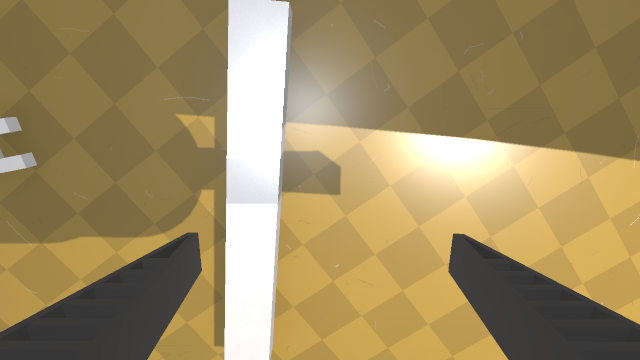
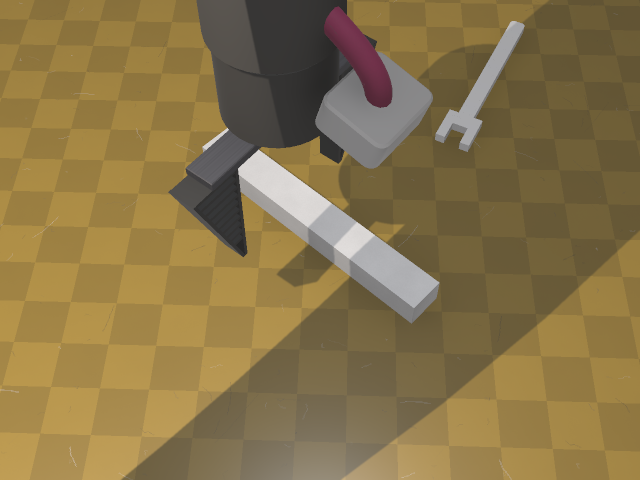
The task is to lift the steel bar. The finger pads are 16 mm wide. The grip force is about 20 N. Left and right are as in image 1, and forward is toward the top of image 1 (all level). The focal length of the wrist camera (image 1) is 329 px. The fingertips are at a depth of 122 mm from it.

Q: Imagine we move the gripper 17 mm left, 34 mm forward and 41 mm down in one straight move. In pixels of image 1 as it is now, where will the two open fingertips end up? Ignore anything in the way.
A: (186, 141) and (388, 143)

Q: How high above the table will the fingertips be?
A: 39 mm

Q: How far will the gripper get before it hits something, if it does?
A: All the way

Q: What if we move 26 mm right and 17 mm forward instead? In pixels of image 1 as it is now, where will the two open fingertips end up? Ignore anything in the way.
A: (268, 208) and (528, 209)

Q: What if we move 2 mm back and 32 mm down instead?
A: (224, 222) and (423, 223)

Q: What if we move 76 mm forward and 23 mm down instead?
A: (201, 38) and (448, 40)
